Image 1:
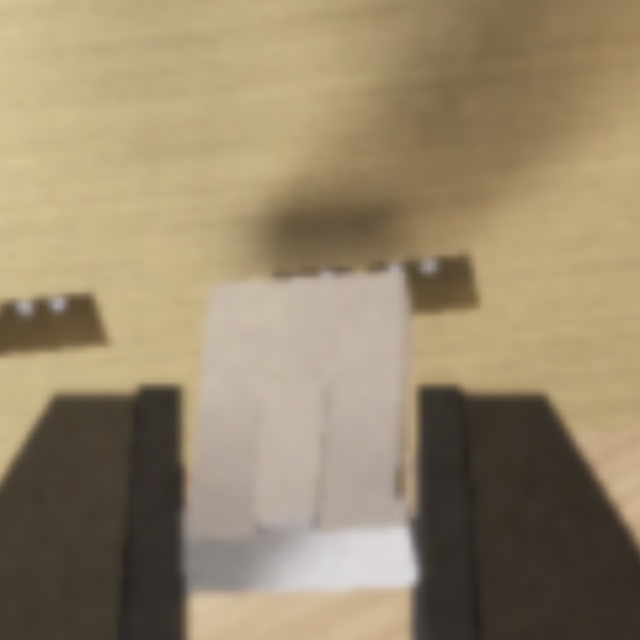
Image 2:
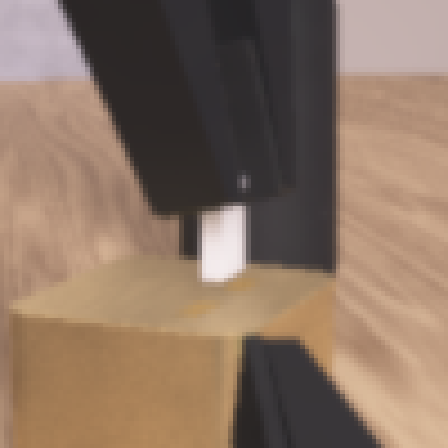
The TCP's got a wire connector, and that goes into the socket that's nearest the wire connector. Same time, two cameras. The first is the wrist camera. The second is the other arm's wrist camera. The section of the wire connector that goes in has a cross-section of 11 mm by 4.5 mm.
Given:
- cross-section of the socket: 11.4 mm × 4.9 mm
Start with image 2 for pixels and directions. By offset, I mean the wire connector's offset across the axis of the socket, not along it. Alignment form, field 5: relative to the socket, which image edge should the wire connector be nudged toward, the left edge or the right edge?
Right edge

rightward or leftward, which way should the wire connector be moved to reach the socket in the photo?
rightward

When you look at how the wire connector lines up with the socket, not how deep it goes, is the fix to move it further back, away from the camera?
Yes
